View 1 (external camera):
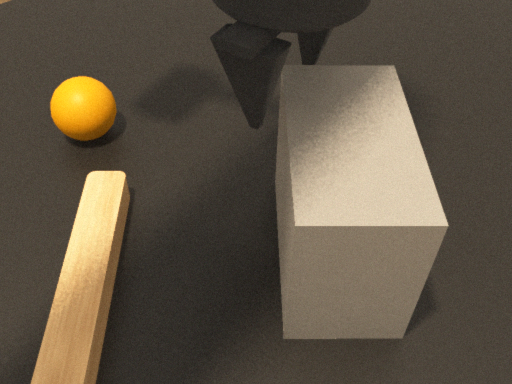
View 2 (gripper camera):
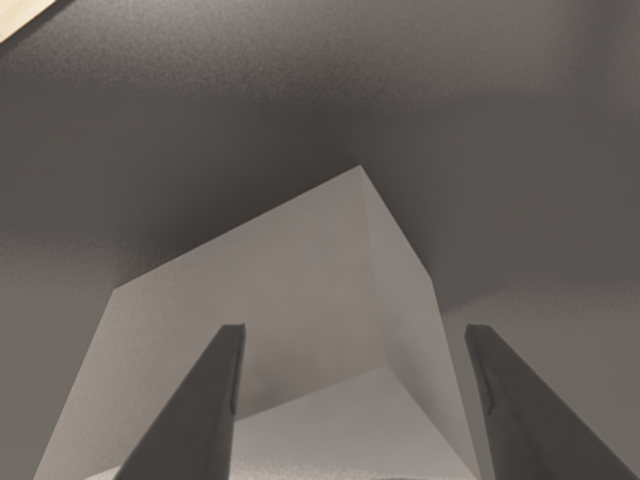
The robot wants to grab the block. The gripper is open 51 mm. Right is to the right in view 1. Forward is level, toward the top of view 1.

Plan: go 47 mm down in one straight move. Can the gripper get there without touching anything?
No
